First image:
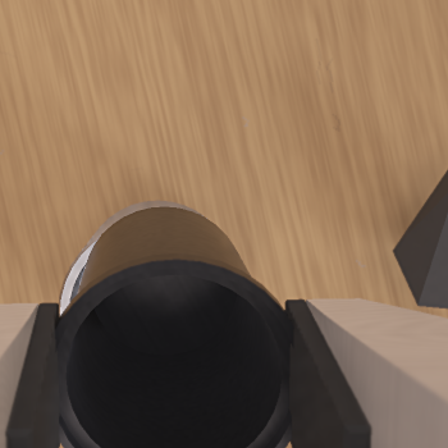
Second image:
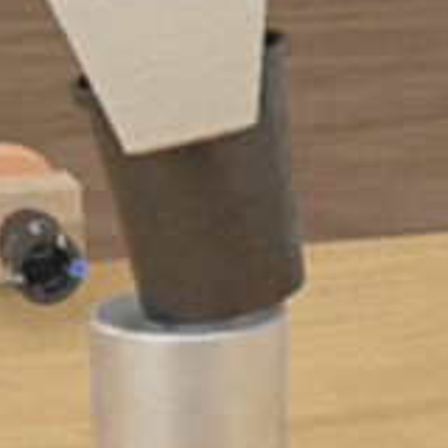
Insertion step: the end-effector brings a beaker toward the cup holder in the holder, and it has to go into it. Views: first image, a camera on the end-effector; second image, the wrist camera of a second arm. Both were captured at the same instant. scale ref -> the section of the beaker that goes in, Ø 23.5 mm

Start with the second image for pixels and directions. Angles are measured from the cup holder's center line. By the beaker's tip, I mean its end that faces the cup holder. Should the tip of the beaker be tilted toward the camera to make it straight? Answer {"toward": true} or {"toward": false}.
{"toward": true}
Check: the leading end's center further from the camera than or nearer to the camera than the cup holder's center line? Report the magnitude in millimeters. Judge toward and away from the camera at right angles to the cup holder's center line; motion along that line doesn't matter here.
nearer, 1.4 mm
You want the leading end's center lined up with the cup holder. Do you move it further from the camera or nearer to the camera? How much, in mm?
further, 1.4 mm
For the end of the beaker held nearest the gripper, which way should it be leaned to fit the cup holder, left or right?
right
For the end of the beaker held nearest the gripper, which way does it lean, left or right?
left
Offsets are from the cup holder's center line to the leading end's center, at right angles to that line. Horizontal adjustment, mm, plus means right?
-5.2 mm
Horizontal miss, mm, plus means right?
5.2 mm
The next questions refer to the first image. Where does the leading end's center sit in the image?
[163, 283]
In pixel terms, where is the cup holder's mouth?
[153, 315]
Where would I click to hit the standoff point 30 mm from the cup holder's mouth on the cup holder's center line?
[146, 370]
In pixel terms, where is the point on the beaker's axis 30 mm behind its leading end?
[173, 377]
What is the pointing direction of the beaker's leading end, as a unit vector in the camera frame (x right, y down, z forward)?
[0.02, -0.21, 0.98]
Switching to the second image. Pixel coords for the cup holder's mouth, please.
[186, 308]
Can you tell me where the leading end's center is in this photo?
[223, 293]
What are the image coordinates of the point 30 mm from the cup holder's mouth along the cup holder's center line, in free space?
[182, 85]
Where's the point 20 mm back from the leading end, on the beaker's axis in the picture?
[195, 150]
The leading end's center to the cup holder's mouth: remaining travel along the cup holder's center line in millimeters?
2.3 mm
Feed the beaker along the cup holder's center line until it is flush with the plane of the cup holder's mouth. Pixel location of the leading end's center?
[223, 310]
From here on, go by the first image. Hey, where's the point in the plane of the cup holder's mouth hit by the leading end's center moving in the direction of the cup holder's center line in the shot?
[163, 281]
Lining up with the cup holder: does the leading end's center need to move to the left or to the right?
left
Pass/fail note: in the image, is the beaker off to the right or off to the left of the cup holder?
Off to the right
